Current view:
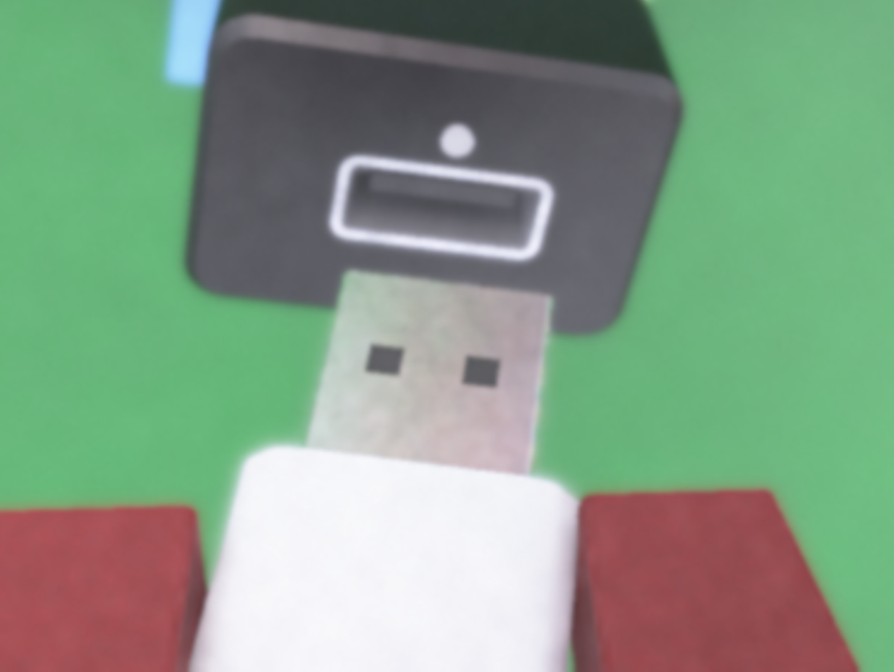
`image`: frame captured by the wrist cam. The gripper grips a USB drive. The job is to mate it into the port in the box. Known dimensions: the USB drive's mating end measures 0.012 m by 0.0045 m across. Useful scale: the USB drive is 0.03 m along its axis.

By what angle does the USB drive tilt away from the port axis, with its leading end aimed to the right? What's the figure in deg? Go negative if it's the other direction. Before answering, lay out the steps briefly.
Leading end at (448, 301)
10 mm back along its center line: (420, 457)
If it were straight, that would be at (456, 422)
The difference has a component of 38.4 px to the left
At about 19.08 px/mm, that's 38.4 / 19.08 = 2.0 mm
Its rear end leans asin(2.0 / 10) = 12° that way, so its leading end points to the right
=> +12
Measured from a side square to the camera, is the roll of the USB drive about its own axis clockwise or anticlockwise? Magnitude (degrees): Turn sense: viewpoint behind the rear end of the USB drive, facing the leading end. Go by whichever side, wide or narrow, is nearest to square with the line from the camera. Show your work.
Across its leading end, its midline runs from (346, 289) to (551, 314)
Square to the camera, that would run from (346, 284) to (550, 319)
So it's rolled about 6° anticlockwise
=> 6° anticlockwise
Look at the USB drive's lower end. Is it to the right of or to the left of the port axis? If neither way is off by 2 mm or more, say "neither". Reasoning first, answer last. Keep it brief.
Leading end at (448, 301), port at (441, 208)
Gap along the axis ≈ 10.6 mm
Pushed straight in, it lands at (442, 198)
Its miss has a component of 0.8 px to the right
Scale that way ≈ 15.41 px/mm
Offset = 0.8 / 15.41 = 0.1 mm
=> neither
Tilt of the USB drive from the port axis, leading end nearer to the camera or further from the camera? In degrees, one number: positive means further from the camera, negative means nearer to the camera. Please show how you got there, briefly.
Leading end at (448, 301)
10 mm back along its center line: (420, 457)
If it were straight, that would be at (456, 422)
The difference has a component of 40.8 px further from the camera
At about 14.08 px/mm, that's 40.8 / 14.08 = 2.9 mm
Its rear end leans asin(2.9 / 10) = 17° that way, so its leading end points nearer to the camera
=> -17
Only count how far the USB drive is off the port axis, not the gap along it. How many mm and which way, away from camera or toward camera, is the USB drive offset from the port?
0.8 mm toward the camera.
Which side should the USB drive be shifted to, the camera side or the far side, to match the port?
The far side, 0.8 mm.
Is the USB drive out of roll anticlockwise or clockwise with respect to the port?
Anticlockwise
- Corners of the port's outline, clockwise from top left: (350, 163), (544, 188), (528, 251), (339, 228)
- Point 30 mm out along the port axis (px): (465, 577)
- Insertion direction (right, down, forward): [-0.09, -0.50, 0.86]
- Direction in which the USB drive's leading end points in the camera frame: [0.11, -0.73, 0.67]
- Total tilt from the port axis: 21°
